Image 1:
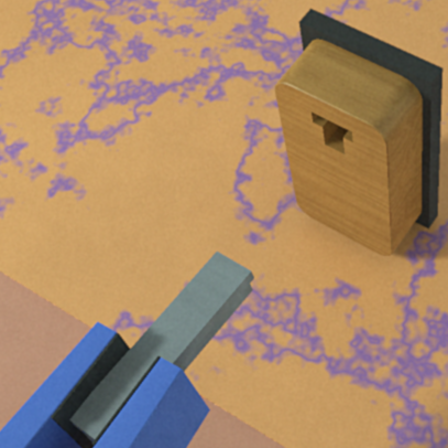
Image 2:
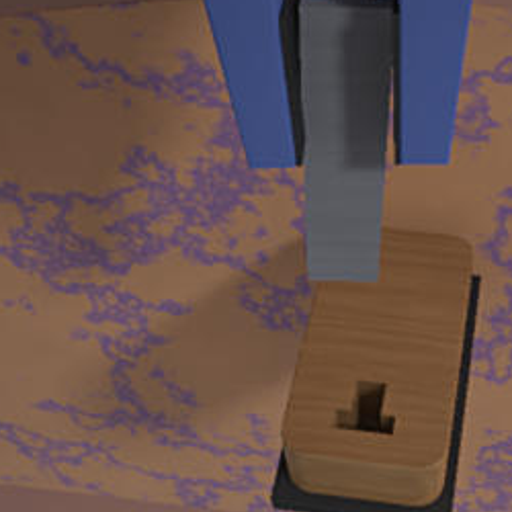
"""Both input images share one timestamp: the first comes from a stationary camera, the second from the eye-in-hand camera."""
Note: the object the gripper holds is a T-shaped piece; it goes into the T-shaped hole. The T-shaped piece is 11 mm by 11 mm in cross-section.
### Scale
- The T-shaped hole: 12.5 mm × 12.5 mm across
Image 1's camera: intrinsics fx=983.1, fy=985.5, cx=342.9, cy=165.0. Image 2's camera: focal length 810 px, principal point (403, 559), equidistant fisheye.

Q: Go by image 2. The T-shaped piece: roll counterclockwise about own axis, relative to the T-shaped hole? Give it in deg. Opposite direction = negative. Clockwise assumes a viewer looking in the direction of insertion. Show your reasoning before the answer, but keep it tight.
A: Across its tip, its midline runs from (310, 254) to (378, 256)
Matched to the T-shaped hole, that would run from (311, 251) to (377, 260)
So it's rolled about 8° counterclockwise
So: 8
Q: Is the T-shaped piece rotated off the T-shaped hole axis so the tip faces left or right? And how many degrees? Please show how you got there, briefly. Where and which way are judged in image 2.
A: Tip at (344, 255)
30 mm back along its center line: (347, 109)
If it were straight, that would be at (336, 107)
The difference has a component of 10.7 px right
At about 7.52 px/mm, that's 10.7 / 7.52 = 1.4 mm
Its tail end leans asin(1.4 / 30) = 3° that way, so its tip points left
So: left, 3 deg
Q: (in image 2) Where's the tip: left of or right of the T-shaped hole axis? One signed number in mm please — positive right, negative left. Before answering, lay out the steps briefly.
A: Tip at (344, 255), T-shaped hole at (367, 405)
Gap along the axis ≈ 44.6 mm
Pushed straight in, it lands at (353, 403)
Its miss has a component of 13.7 px left
Scale that way ≈ 4.83 px/mm
Offset = 13.7 / 4.83 = 2.8 mm
So: -2.8
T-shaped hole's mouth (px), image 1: (333, 135)
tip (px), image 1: (239, 273)
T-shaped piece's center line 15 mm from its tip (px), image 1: (198, 321)
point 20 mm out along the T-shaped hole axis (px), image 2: (365, 348)
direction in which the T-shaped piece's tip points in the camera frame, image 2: [-0.07, 0.36, 0.93]
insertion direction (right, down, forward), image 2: [-0.02, 0.37, 0.93]
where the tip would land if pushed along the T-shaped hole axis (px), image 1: (342, 141)
